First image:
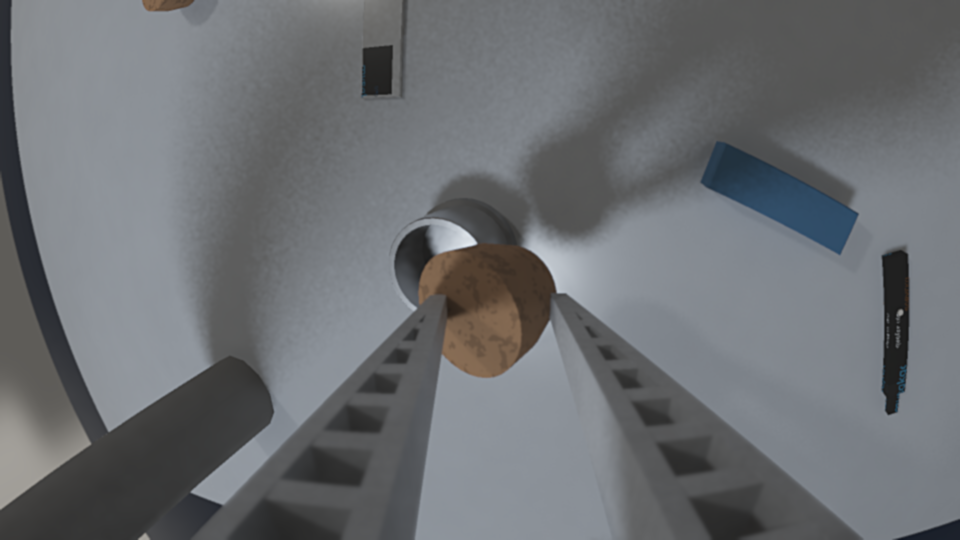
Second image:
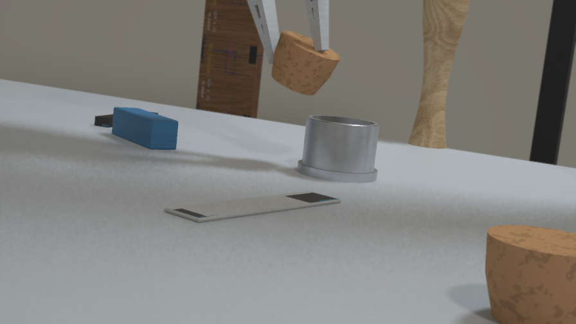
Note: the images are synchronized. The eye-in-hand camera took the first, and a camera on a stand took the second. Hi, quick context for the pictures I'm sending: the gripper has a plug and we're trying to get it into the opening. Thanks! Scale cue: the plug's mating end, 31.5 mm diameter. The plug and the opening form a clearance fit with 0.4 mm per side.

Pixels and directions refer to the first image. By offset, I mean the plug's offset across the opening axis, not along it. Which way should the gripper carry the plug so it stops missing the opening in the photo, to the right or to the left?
It should carry it to the left.
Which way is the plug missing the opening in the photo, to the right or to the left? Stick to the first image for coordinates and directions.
It's missing it to the right.
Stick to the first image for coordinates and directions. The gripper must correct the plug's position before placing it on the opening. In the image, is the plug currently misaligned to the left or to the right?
To the right
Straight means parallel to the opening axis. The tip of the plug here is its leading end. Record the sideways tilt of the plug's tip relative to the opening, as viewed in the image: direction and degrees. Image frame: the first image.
Right, 21°
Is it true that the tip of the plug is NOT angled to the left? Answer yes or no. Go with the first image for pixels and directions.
yes
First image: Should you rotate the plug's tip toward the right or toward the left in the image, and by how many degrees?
Toward the left, 21°
